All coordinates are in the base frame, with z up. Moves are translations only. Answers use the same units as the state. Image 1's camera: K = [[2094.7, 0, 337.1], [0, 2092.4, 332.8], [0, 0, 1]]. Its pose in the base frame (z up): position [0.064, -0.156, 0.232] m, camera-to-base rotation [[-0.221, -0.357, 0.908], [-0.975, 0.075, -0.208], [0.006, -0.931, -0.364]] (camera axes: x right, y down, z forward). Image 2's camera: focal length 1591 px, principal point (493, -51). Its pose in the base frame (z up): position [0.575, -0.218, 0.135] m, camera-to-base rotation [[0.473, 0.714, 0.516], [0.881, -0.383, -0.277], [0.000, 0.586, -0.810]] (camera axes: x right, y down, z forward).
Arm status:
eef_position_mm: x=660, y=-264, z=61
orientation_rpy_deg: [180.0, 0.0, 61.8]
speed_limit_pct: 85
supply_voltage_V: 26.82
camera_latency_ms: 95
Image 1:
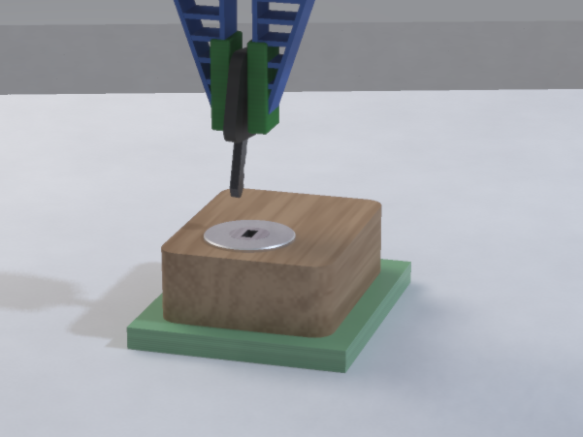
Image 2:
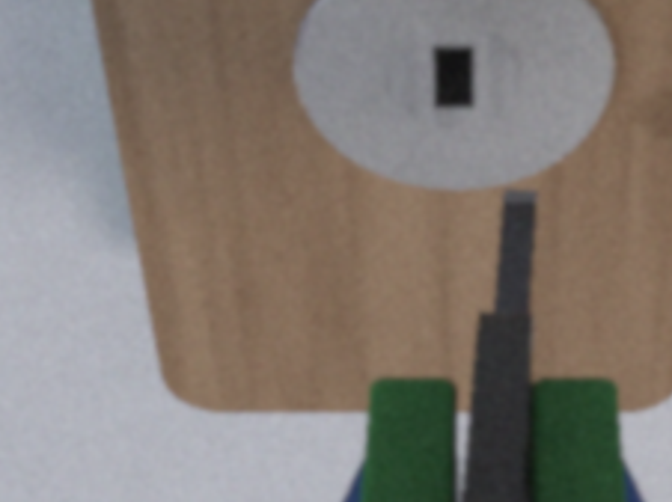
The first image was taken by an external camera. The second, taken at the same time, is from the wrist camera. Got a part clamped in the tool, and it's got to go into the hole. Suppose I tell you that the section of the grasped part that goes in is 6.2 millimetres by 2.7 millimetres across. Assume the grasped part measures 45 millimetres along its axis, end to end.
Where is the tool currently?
x=660, y=-264, z=61
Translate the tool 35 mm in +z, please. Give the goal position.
x=660, y=-264, z=96
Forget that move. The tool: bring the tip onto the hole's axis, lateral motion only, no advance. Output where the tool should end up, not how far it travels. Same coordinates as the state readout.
x=653, y=-267, z=61
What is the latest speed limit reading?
85%
